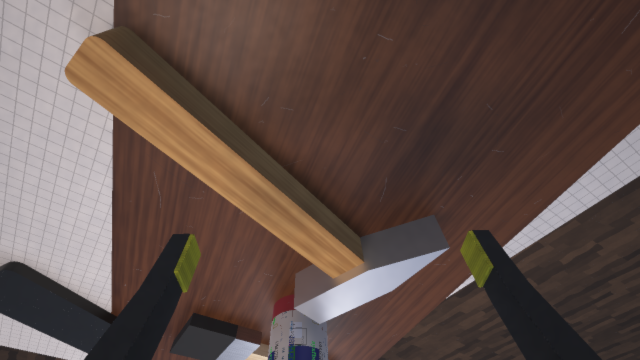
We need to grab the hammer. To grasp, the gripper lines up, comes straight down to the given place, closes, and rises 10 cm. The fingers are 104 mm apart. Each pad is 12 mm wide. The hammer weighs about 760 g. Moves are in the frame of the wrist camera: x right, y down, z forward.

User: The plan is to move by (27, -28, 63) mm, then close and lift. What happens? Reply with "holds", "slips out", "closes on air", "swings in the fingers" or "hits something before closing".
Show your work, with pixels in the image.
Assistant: Open fingertips: (285, 174) and (458, 172)
Their height above the table: 10 mm
Way in: a finger hits the hammer at (283, 194).
Answer: hits something before closing

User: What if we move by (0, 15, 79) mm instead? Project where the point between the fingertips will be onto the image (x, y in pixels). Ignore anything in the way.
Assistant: (327, 240)

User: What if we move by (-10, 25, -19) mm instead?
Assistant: (305, 330)

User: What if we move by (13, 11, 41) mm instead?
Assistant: (353, 247)

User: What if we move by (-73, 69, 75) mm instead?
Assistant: (213, 324)

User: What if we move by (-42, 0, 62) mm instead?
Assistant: (256, 220)

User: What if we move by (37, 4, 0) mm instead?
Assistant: (426, 252)

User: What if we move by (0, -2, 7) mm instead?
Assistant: (331, 233)
